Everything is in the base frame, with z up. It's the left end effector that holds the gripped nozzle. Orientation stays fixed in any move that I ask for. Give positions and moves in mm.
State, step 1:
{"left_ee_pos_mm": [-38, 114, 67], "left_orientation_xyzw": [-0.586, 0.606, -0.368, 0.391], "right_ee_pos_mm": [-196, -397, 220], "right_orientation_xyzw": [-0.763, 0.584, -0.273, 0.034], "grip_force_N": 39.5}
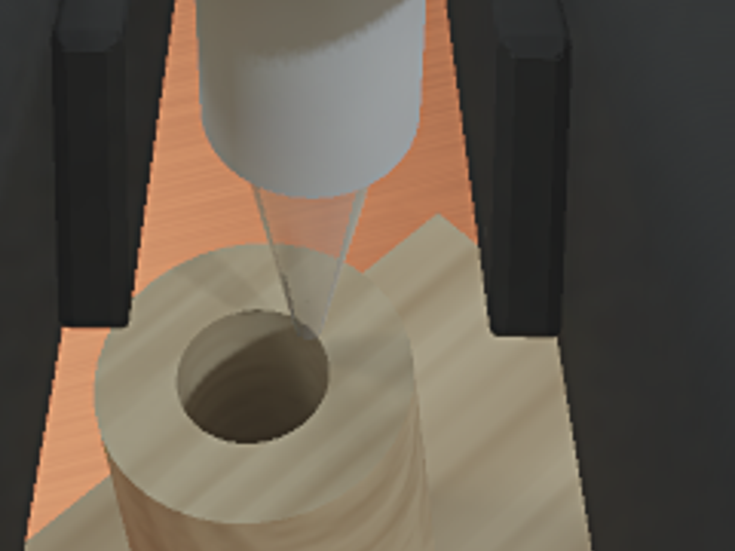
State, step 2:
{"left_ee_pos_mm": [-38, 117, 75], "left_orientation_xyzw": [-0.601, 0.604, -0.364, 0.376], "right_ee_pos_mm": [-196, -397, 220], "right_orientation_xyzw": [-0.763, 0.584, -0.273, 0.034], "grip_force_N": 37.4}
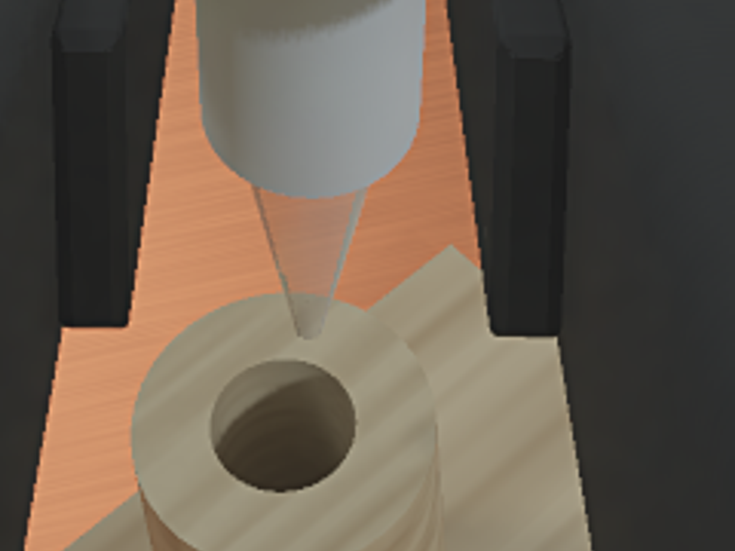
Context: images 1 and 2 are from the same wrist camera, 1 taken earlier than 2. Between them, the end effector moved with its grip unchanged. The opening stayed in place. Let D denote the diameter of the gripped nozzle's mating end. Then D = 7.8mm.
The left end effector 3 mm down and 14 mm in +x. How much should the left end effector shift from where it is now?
[14, 0, -3]
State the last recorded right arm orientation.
[-0.763, 0.584, -0.273, 0.034]
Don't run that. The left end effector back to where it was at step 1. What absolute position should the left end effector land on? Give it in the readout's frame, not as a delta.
[-38, 114, 67]
